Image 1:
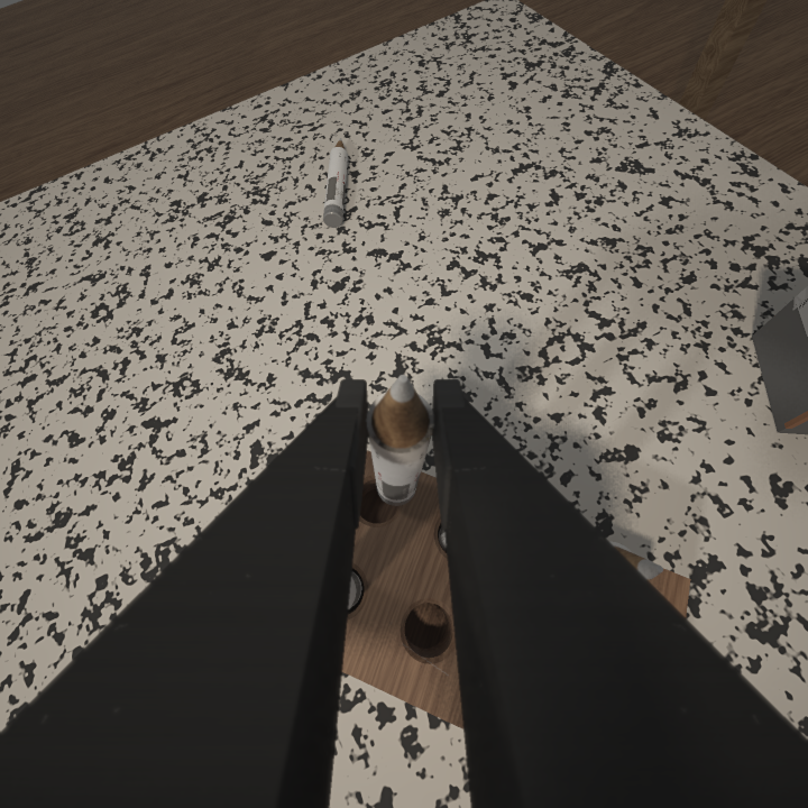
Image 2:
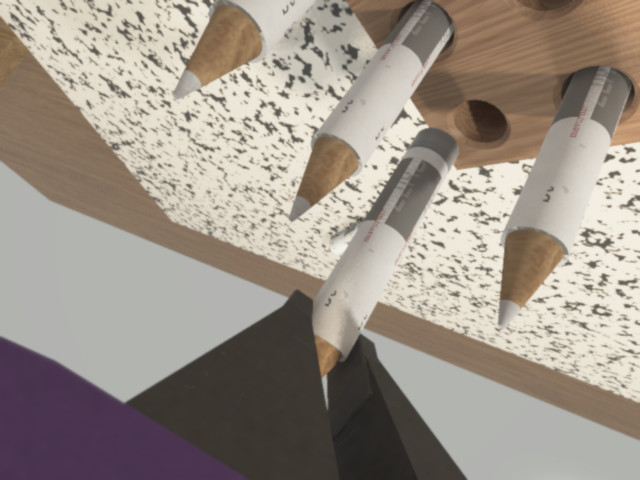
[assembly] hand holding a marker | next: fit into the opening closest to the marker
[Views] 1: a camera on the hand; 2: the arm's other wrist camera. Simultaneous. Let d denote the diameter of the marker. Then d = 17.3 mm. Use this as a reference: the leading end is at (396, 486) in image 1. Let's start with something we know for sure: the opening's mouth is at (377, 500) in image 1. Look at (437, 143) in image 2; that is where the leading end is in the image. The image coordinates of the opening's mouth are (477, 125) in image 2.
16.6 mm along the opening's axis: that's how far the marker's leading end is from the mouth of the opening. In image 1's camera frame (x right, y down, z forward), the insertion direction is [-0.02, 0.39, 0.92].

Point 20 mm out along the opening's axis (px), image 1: (375, 492)
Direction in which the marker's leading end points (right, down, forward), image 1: [-0.02, 0.39, 0.92]
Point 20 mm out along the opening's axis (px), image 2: (458, 161)
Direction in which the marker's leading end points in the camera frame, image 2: [0.50, -0.76, 0.42]
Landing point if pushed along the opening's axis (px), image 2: (454, 114)
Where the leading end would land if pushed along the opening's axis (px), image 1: (396, 493)
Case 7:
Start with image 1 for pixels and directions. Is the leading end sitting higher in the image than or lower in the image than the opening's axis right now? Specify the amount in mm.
3.4 mm higher
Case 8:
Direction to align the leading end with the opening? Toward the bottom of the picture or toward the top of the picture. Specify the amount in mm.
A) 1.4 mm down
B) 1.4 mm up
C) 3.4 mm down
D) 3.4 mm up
C
